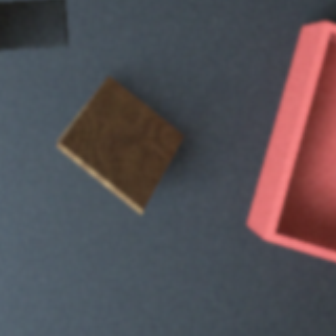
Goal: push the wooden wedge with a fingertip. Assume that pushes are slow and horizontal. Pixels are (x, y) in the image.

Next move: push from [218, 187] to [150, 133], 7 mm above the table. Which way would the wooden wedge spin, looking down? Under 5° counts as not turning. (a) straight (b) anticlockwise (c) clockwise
b
